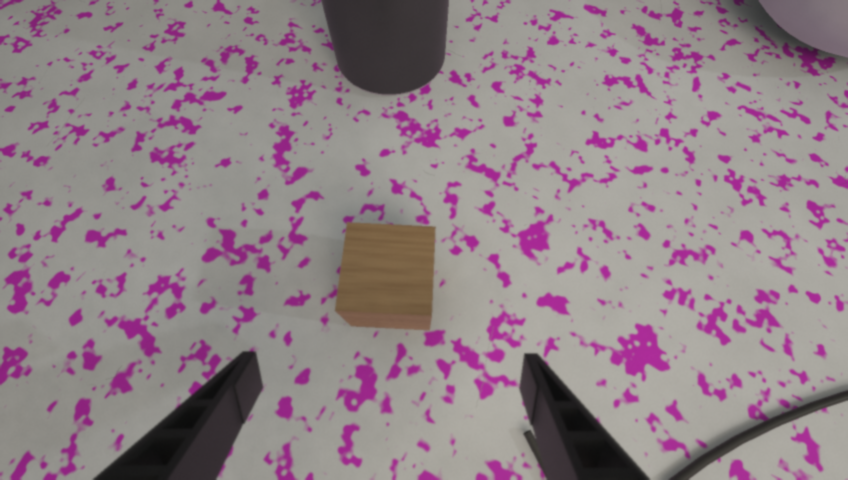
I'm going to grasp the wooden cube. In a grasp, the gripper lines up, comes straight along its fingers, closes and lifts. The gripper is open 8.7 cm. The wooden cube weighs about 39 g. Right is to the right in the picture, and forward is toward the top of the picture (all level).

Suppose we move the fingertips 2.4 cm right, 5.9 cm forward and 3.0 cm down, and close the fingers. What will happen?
A finger hits the wooden cube on the way in.

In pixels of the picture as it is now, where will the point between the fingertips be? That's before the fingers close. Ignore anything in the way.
(451, 239)
